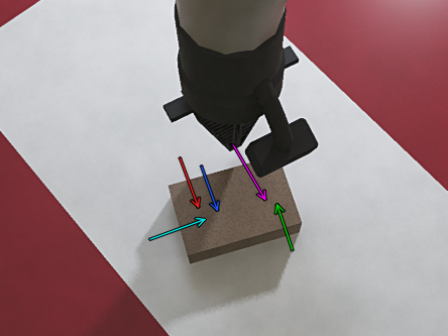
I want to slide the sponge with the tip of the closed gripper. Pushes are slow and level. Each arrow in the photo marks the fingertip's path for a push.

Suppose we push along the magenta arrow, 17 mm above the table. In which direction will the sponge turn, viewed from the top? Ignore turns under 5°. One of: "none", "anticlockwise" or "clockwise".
clockwise
